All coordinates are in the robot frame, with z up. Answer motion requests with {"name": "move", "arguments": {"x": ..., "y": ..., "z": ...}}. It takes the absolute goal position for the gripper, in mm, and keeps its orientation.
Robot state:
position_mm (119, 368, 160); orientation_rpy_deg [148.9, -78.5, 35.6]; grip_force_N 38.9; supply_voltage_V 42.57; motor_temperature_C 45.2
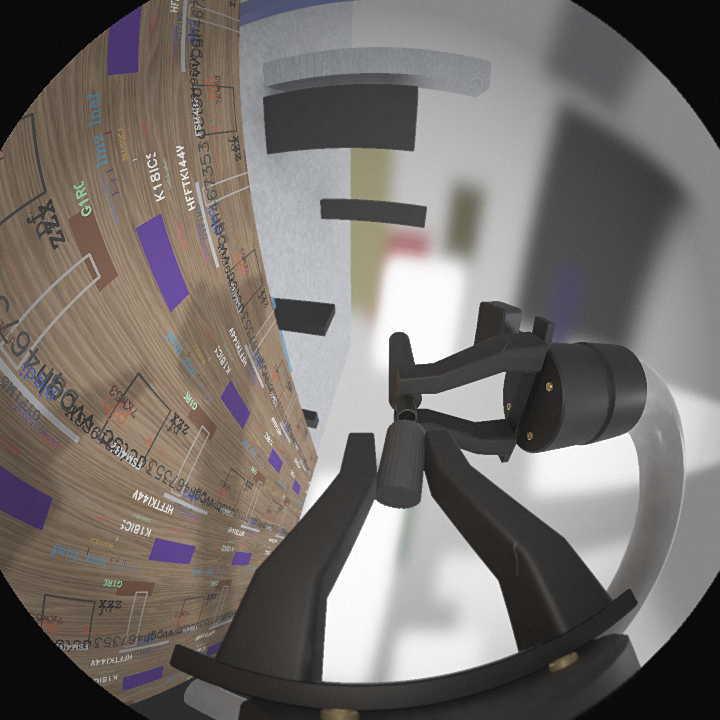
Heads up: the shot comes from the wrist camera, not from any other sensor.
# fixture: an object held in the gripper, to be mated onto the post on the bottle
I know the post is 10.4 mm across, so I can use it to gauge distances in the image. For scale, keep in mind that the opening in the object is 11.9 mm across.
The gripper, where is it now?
(119, 368, 160)
